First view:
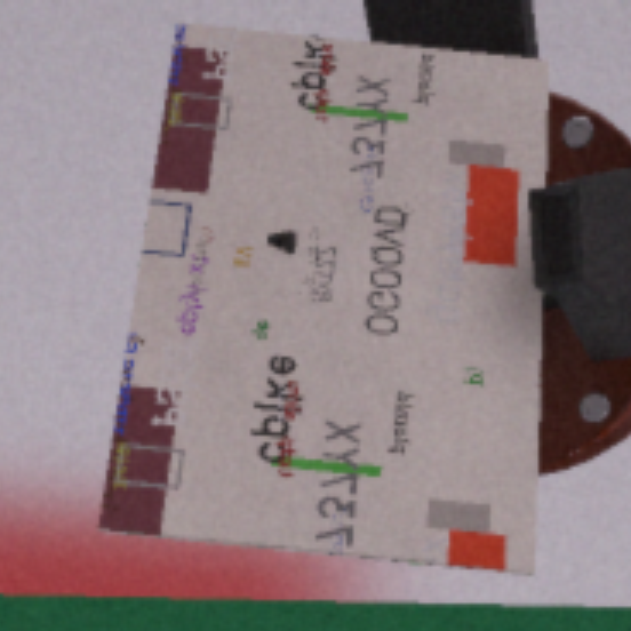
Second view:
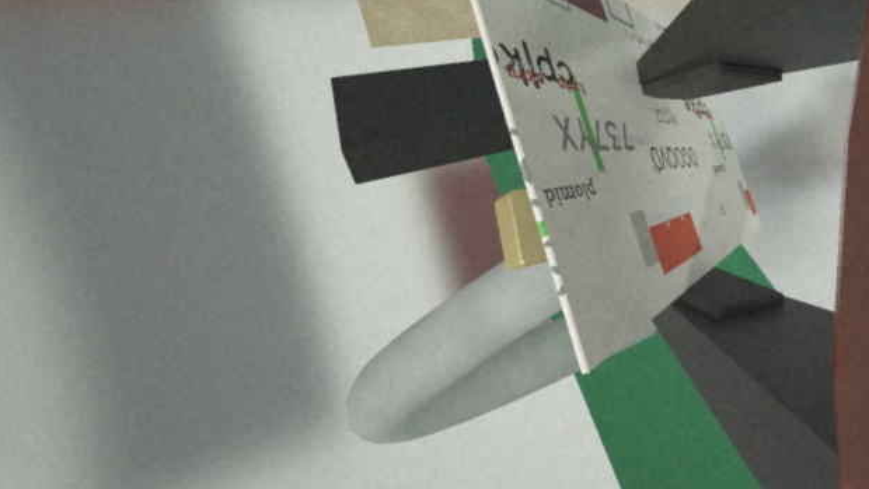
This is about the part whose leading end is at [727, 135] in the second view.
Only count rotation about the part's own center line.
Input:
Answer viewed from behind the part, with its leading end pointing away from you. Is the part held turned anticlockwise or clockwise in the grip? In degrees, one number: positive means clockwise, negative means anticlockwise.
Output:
-20

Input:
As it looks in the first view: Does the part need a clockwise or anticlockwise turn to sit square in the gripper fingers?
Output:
Anticlockwise

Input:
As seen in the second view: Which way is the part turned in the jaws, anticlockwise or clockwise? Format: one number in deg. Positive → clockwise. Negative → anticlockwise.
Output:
-20

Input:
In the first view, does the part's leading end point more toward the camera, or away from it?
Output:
Toward

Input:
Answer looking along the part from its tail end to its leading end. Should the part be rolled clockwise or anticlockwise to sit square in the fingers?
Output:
Clockwise
